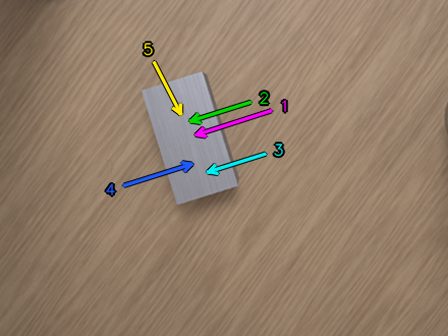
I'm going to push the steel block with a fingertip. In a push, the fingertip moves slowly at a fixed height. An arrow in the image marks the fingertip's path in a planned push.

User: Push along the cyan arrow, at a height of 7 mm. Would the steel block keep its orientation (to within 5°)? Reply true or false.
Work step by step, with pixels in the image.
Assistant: The push goes from (265, 154) to (208, 171).
In the image, it goes mostly left.
The center of mass is at (192, 136).
The push's line passes below the center of mass.
Pushing left, below the center of mass, turns it clockwise.
Answer: false
